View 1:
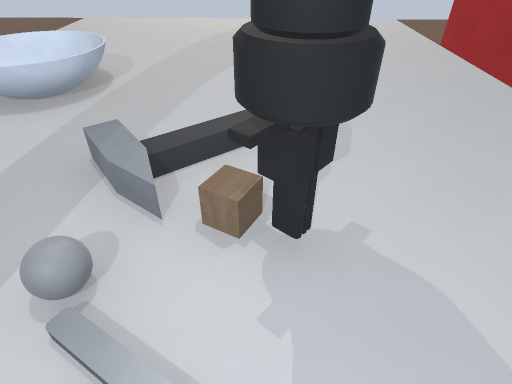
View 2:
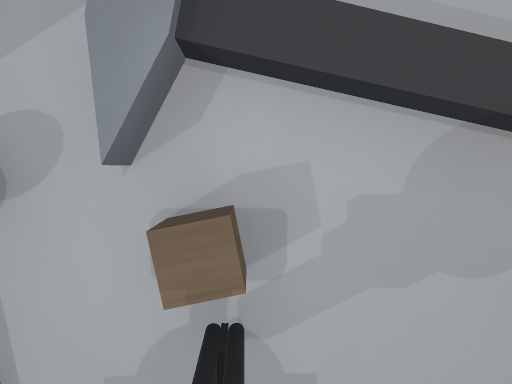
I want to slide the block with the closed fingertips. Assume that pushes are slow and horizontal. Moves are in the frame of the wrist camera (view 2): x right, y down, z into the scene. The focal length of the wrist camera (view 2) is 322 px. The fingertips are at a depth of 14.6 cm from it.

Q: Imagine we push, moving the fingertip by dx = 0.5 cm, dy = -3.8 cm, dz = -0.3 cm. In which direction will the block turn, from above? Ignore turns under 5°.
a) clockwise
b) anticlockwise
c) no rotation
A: b
